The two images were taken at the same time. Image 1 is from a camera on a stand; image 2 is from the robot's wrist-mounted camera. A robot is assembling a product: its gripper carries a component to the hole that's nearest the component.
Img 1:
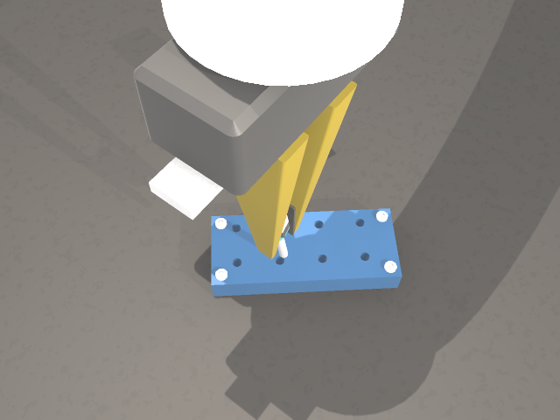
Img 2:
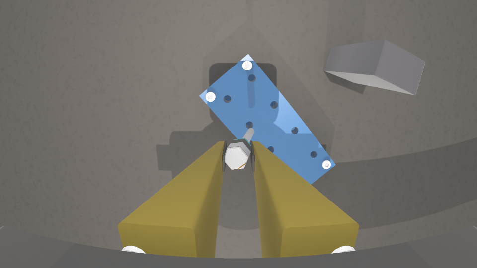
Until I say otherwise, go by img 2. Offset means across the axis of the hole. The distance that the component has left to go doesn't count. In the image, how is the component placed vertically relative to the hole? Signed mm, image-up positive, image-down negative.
-2.0 mm
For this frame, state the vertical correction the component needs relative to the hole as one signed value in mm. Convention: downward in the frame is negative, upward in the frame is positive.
+2.0 mm
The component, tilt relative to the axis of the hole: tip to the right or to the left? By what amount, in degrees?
Right, 10.6 deg
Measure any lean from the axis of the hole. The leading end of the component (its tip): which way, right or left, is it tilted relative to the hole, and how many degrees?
Right, 10.6°
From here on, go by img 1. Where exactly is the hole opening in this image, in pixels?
[279, 260]
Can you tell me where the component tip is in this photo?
[283, 253]
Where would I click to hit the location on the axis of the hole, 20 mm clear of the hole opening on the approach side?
[280, 242]
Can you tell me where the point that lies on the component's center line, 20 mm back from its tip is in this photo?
[280, 240]
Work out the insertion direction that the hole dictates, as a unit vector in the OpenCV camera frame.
[0.00, 0.53, 0.85]
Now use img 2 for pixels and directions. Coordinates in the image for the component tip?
[251, 131]
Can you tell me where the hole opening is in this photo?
[249, 125]
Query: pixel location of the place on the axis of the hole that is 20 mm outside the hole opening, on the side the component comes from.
[250, 132]
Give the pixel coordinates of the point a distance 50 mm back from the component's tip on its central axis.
[236, 157]
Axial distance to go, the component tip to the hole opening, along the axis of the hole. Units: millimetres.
9.0 mm
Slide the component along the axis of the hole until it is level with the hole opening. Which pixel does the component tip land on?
[250, 128]
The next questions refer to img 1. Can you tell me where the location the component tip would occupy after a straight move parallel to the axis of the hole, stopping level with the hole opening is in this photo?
[283, 261]
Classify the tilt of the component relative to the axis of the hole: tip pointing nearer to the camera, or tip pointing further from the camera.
Further
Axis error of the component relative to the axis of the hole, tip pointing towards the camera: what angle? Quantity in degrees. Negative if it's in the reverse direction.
-9.0
